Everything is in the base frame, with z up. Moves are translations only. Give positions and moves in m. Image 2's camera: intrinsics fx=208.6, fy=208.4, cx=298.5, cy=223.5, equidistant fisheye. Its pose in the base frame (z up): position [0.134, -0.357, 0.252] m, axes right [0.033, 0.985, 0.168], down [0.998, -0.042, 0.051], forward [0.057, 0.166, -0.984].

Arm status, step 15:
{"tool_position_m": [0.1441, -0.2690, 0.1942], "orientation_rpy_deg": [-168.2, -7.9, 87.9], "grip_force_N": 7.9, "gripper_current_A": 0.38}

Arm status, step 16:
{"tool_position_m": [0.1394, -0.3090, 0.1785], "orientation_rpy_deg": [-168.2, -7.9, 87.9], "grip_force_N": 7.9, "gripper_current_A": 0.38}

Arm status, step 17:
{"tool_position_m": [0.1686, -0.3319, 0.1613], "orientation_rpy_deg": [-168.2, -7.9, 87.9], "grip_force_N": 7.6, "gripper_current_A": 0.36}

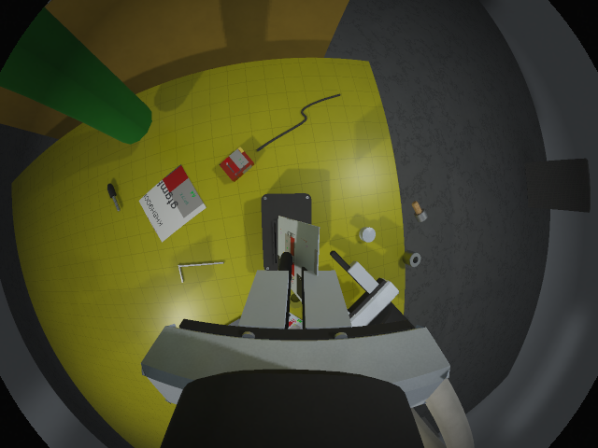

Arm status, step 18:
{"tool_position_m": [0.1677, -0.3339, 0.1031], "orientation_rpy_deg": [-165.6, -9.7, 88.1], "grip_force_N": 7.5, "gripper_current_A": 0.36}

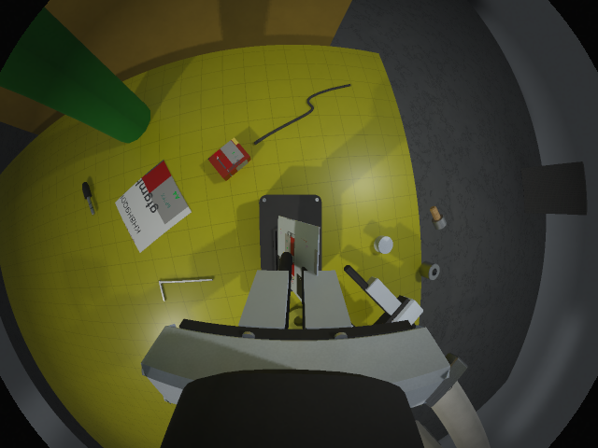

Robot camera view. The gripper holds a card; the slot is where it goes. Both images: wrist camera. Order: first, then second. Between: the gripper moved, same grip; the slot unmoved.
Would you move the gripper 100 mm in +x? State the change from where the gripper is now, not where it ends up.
[0.1000, 0.0000, 0.0000]
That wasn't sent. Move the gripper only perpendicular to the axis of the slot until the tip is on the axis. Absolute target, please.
[0.1838, -0.3350, 0.1031]
